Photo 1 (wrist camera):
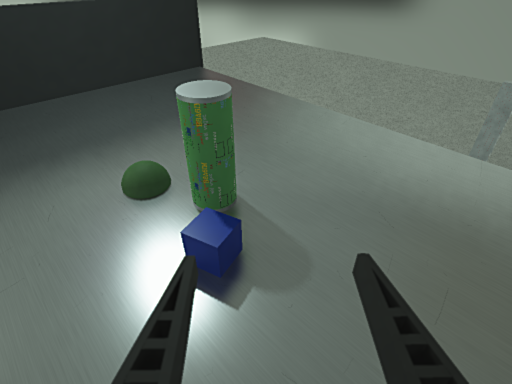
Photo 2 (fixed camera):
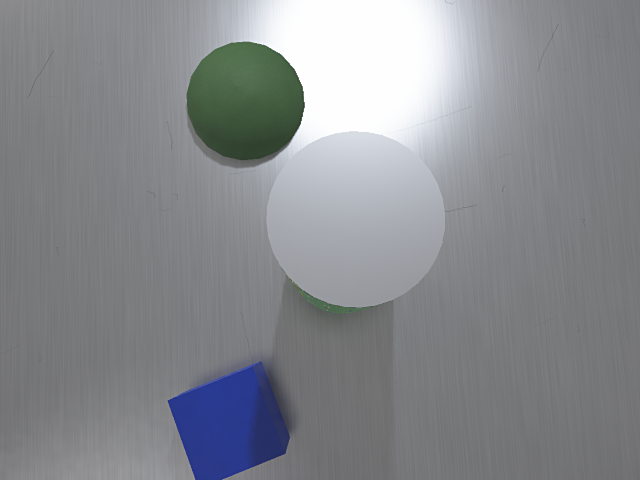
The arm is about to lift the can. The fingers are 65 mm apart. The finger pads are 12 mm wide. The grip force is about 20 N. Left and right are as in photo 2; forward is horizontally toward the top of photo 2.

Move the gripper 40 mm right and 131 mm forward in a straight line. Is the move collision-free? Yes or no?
Yes
